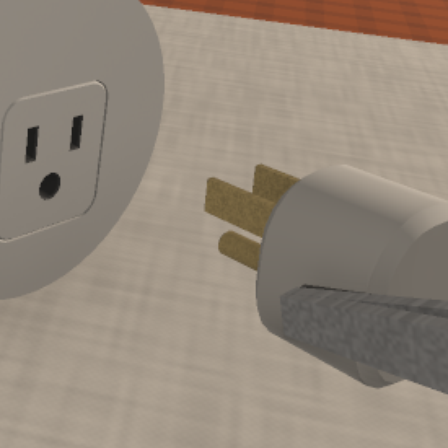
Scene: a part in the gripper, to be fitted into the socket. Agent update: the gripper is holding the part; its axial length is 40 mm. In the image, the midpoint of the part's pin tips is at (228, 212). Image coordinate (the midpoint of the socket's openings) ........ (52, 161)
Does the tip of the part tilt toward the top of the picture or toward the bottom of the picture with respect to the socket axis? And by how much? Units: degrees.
1° down

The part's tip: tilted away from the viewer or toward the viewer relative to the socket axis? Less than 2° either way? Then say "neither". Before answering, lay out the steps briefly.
If it were straight, the part would be seen about 60° from end-on
It's seen about 54° from end-on
Its rear end leans 60 - 54 = 6° toward the viewer, so its tip points away from the viewer
Final answer: away

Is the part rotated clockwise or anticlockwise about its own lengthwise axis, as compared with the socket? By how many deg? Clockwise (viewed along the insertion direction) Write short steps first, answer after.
Across its tip, its midline runs from (224, 252) to (233, 170)
Matched to the socket, that would run from (224, 252) to (233, 170)
So it's rolled about 0°
Final answer: 0°

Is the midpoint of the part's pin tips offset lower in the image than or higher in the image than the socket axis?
higher

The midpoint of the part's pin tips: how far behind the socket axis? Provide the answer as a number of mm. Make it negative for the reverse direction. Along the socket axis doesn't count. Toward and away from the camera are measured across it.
+3.3

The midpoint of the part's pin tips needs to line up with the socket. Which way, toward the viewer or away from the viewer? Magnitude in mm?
3.3 mm toward
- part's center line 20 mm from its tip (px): (319, 253)
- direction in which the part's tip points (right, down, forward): [-0.58, -0.28, 0.76]
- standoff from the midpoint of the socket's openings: 40.6 mm
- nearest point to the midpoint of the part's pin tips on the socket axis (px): (204, 240)
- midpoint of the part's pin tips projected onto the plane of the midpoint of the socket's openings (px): (75, 138)
